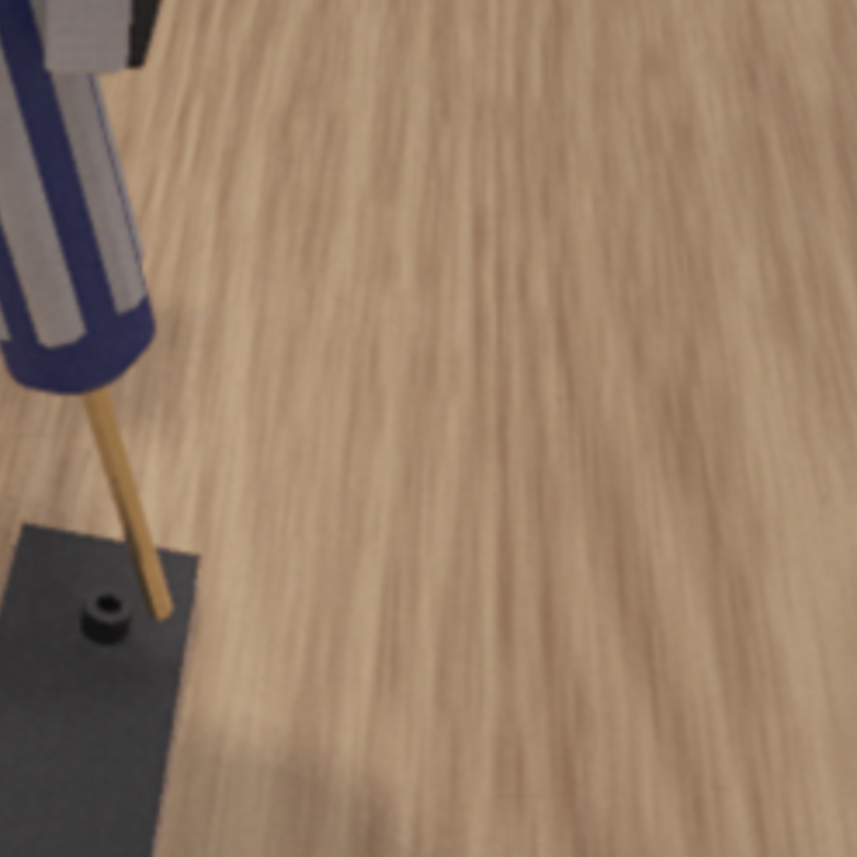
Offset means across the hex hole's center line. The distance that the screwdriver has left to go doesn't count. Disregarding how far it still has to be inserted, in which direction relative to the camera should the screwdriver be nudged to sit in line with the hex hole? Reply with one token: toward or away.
away
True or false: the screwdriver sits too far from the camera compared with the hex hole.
False
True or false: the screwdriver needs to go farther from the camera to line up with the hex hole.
True
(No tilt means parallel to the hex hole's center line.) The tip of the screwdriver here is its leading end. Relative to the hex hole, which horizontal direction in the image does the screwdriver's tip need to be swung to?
Left
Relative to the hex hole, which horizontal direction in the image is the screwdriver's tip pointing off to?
Right
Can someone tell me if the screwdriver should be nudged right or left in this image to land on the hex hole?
It should be nudged left.
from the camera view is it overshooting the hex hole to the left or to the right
to the right
